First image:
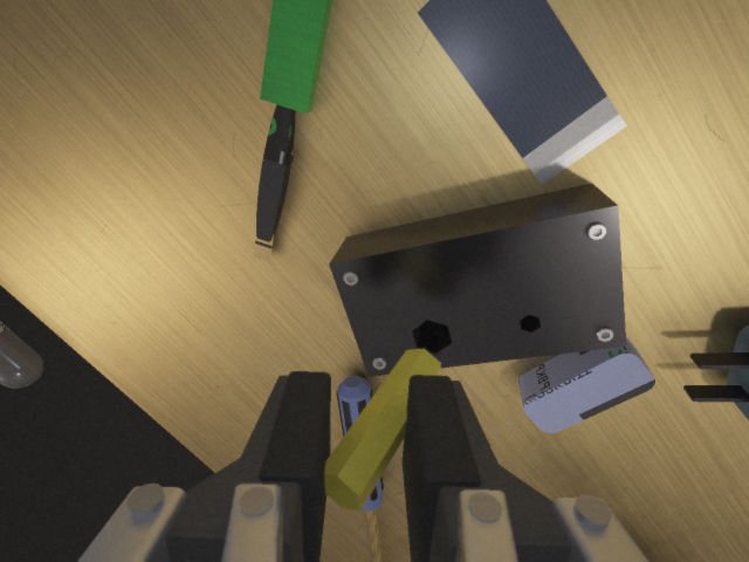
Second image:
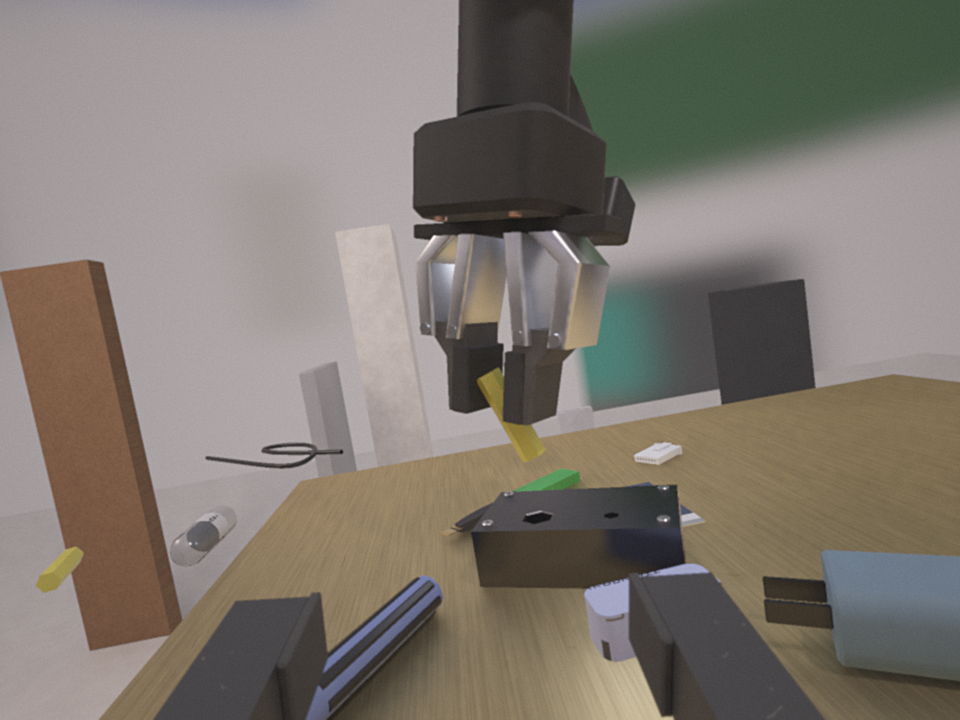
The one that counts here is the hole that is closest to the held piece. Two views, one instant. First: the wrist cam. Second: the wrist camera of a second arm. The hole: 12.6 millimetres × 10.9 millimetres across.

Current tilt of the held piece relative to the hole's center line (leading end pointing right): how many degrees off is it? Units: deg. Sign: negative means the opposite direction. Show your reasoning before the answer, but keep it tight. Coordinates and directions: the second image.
Leading end at (534, 455)
30 mm back along its center line: (497, 391)
If it were straight, that would be at (523, 383)
The difference has a component of 26.7 px left
At about 2.47 px/mm, that's 26.7 / 2.47 = 10.8 mm
Its back end leans asin(10.8 / 30) = 21° that way, so its leading end points right
=> 21

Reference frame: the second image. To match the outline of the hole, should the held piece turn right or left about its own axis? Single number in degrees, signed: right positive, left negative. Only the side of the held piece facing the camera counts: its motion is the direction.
18

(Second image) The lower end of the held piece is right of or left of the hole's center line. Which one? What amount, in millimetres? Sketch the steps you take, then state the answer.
Leading end at (534, 455), hole at (537, 517)
Gap along the axis ≈ 23.1 mm
Pushed straight in, it lands at (542, 510)
Its miss has a component of 6.1 px right
Scale that way ≈ 2.47 px/mm
Offset = 6.1 / 2.47 = 2.5 mm
=> Right, 2.5 mm

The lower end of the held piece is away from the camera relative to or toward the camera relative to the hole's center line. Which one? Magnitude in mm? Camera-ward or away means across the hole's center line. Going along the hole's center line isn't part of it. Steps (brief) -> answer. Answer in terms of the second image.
The second image: leading end at (534, 455), hole at (537, 517)
The first image: leading end at (422, 364), hole at (432, 337)
Let g be the gap along the axis, d the offset away from the second image's camera, and s the offset to the right in the second image
s ≈ 2.5 mm
In the second image it looks 24.0 mm out along the axis: 0.93 g + 0.37 d = 24.0
In the first image it looks 6.9 mm out along the axis: 0.56 g - 0.7 d - 0.45 s = 6.9
Solving: g = 23.0 mm, d = 7.0 mm
=> Away, 7.0 mm

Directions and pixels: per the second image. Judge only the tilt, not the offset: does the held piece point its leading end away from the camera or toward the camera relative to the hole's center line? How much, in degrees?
Toward, 5°

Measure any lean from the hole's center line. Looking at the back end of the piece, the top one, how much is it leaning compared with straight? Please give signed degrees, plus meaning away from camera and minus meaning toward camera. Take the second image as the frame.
+5°
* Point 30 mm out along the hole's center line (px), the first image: (425, 405)
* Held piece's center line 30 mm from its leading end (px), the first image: (361, 457)
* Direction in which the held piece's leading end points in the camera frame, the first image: [0.50, -0.50, 0.71]
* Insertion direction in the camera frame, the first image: [0.18, -0.44, 0.88]
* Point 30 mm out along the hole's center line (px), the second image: (526, 444)
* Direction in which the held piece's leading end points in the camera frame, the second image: [0.50, 0.87, -0.01]
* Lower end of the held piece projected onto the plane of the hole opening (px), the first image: (428, 317)
